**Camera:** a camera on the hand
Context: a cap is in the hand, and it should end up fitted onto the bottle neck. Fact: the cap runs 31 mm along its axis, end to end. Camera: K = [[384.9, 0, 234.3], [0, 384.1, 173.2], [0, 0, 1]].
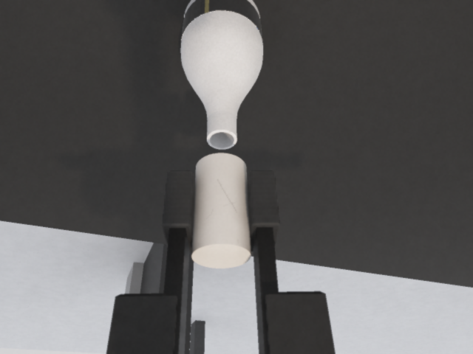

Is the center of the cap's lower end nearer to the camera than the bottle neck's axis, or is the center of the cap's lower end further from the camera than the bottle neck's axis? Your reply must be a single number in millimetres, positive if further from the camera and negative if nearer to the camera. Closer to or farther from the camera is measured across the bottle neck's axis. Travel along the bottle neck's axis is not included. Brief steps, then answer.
Leading end at (221, 168), bottle neck at (221, 140)
Gap along the axis ≈ 11.7 mm
Pushed straight on, it lands at (221, 141)
Its miss has a component of 1.3 px further from the camera
Scale that way ≈ 1.88 px/mm
Offset = 1.3 / 1.88 = 0.7 mm
Final answer: 0.7

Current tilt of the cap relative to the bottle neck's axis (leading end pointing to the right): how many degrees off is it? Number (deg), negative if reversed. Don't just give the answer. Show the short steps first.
Leading end at (221, 168)
30 mm back along its center line: (221, 252)
If it were straight, that would be at (220, 252)
The difference has a component of 0.5 px to the right
At about 3.5 px/mm, that's 0.5 / 3.5 = 0.1 mm
Its tail end leans asin(0.1 / 30) = 0° that way
Final answer: 0

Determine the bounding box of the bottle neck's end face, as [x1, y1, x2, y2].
[206, 130, 236, 149]

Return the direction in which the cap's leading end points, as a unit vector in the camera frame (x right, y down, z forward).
[-0.02, -0.81, 0.59]

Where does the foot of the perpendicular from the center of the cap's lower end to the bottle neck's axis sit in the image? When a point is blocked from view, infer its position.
(221, 167)

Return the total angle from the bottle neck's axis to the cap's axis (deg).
0°
